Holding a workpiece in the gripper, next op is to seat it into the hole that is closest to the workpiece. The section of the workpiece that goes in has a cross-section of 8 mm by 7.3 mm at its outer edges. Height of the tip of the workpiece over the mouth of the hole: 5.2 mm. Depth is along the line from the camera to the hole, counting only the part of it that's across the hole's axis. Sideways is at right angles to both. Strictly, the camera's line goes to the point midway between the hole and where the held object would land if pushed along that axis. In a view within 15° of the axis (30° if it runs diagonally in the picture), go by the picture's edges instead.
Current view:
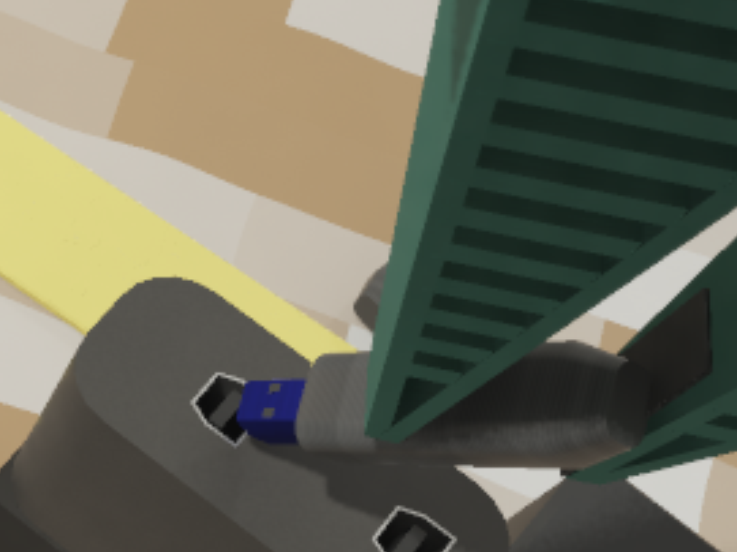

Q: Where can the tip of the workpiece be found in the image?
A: (257, 409)
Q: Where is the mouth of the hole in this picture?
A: (229, 406)
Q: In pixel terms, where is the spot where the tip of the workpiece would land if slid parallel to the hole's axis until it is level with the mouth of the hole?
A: (244, 425)
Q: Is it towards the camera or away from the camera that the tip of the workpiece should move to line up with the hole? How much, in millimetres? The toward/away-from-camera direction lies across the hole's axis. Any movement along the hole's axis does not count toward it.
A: Away, 1 mm
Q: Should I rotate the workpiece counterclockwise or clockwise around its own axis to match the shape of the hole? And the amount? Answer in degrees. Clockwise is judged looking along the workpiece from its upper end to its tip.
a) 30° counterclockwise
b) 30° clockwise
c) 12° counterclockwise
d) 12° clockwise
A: b
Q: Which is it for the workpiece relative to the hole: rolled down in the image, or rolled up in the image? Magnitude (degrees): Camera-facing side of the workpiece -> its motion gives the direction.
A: Down, 30°
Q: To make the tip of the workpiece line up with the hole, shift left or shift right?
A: Left
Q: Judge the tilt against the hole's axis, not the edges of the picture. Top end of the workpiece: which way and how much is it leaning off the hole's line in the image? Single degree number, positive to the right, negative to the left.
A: 34°
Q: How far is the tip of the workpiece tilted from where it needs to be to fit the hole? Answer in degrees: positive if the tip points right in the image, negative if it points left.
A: -34°
